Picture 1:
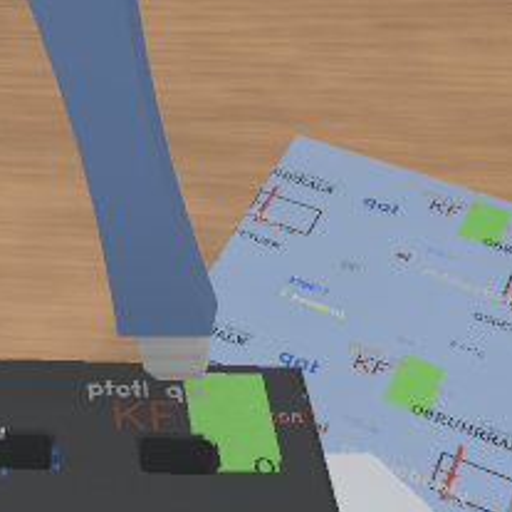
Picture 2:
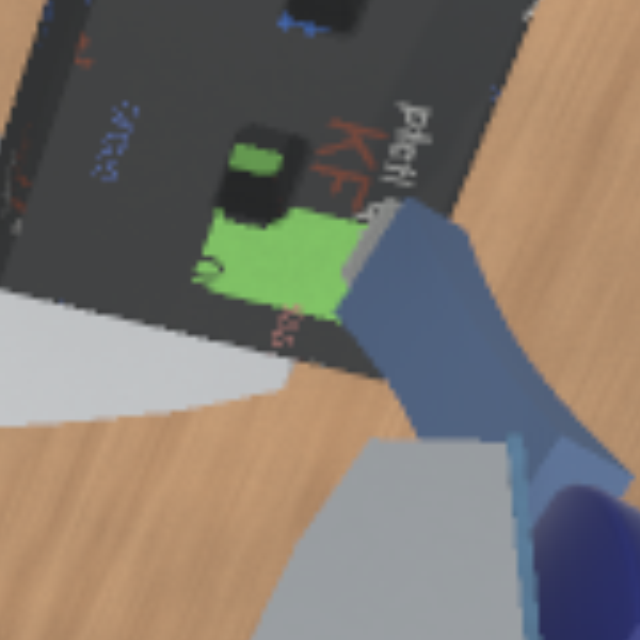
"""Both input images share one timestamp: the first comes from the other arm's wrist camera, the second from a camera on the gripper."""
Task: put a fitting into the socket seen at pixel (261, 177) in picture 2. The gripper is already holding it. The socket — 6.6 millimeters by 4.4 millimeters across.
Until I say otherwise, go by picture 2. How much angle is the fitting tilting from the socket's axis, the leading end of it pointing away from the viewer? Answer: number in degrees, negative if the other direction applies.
15

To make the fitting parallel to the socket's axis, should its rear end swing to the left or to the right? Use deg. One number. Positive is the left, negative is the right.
7

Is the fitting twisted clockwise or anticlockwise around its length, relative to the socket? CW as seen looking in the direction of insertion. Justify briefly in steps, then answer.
Across its leading end, its midline runs from (364, 268) to (399, 213)
Matched to the socket, that would run from (372, 272) to (391, 209)
So it's rolled about 16° clockwise
Answer: clockwise

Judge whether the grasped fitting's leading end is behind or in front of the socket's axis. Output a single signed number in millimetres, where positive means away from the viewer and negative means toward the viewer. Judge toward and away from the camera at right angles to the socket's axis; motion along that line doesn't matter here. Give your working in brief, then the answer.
Picture 2: leading end at (382, 241), socket at (261, 177)
Picture 1: leading end at (181, 370), socket at (178, 453)
Let g be the gap along the axis, d the offset away from picture 2's camera, and s the offset to the right in picture 2
s ≈ 7.0 mm
In picture 2 it looks 4.5 mm out along the axis: 0.53 g + 0.85 d - 0.03 s = 4.5
In picture 1 it looks -0.7 mm across the axis (right is positive): 0.82 d - 0.57 s = -0.7
Solving: g = 2.5 mm, d = 4.0 mm
Answer: 4.0

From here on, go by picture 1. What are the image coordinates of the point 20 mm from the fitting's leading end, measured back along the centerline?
(135, 196)

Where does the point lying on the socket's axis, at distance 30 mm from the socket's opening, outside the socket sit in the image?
(218, 168)

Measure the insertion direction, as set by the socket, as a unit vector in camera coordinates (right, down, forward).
[0.00, 0.83, 0.56]

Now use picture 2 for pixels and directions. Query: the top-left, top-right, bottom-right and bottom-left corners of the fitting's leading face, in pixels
(382, 203), (417, 223), (382, 278), (347, 259)

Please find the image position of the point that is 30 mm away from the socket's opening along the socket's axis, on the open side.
(284, 475)

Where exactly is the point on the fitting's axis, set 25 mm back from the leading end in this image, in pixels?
(461, 376)

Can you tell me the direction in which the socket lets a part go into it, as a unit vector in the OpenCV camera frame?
[-0.04, -0.46, 0.89]

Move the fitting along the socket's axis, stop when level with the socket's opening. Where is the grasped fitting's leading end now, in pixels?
(379, 219)

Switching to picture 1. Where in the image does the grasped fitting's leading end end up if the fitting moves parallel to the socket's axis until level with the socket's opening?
(178, 390)
